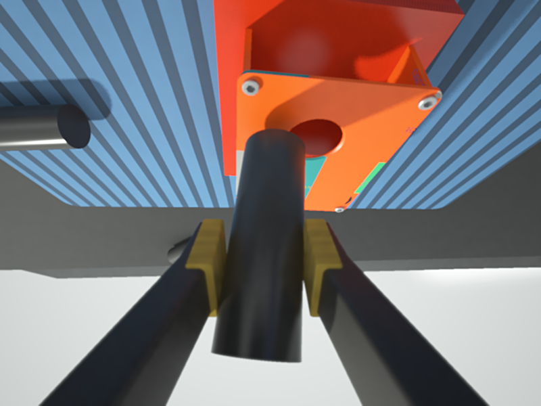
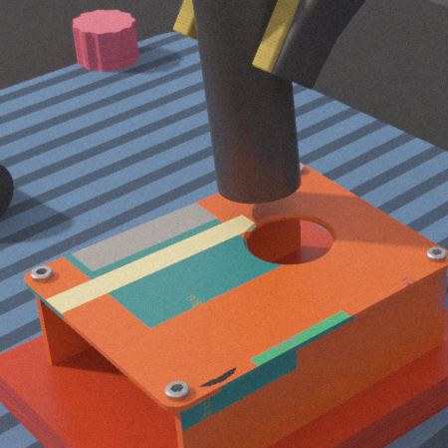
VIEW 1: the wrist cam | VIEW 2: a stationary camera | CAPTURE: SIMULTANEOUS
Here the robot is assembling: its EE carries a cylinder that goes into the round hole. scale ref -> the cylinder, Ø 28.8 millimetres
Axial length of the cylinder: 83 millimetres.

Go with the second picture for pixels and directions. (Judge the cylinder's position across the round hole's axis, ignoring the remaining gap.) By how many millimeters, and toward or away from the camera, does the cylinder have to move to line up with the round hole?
18.7 mm toward the camera.
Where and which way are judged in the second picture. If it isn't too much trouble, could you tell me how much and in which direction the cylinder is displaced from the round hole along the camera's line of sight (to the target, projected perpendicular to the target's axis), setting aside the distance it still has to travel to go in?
18.7 mm away from the camera
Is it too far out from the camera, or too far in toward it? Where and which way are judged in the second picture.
Too far out from the camera, 18.7 mm.
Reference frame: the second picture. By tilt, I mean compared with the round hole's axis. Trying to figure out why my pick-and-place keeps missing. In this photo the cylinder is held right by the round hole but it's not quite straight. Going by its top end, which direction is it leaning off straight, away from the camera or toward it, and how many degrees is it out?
Away from the camera, 4°
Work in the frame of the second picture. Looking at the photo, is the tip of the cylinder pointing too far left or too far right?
It's pointing too far right.
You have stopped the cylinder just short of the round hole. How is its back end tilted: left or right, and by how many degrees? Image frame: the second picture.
Left, 3°
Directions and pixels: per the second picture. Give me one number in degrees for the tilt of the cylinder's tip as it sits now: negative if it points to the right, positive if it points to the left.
-3°
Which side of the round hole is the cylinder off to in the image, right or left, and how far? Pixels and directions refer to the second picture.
Left, 9.6 mm
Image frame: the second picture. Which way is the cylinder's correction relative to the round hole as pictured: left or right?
Right
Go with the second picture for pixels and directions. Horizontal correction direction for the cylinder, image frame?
right
